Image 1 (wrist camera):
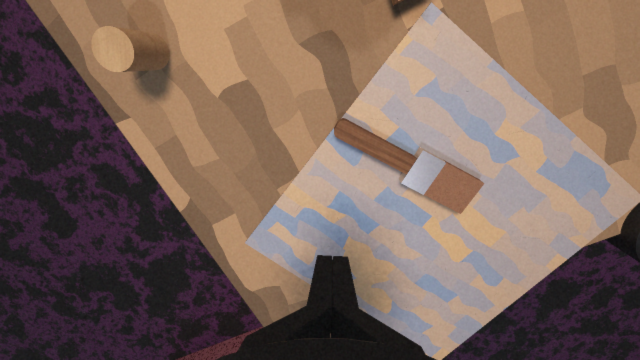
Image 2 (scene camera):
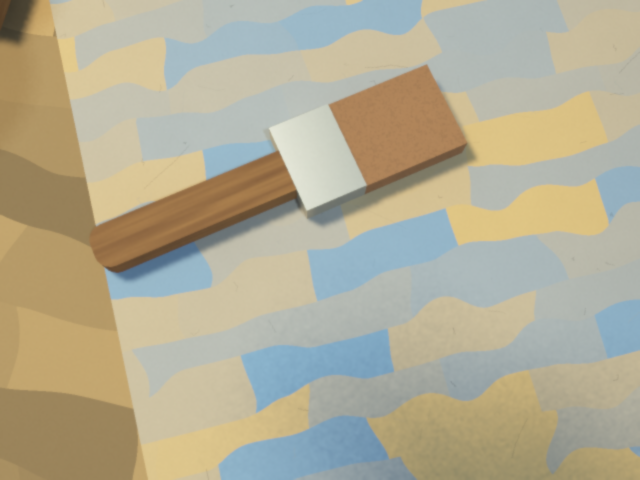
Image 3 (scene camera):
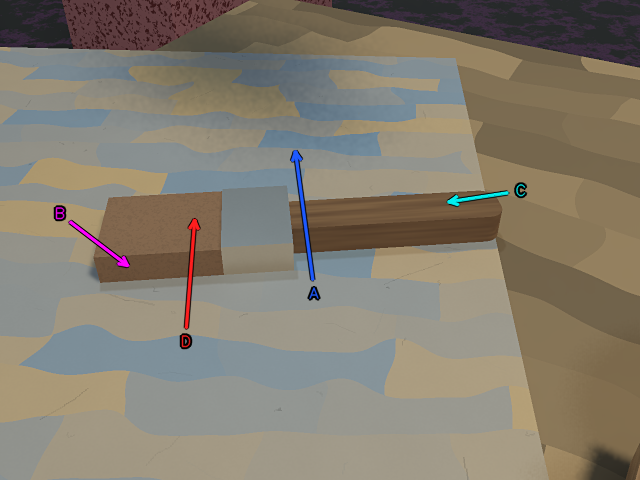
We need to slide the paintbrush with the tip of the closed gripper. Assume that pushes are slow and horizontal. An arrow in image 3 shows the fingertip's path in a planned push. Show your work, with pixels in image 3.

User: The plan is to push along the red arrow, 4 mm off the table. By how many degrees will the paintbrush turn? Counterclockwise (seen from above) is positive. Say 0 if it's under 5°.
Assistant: Center of mass: (278, 227)
Path: (186, 327) to (194, 220)
Looking along the push, its line passes 33 mm left of the center of mass.
Pushing on the left turns it clockwise.
Answer: -24
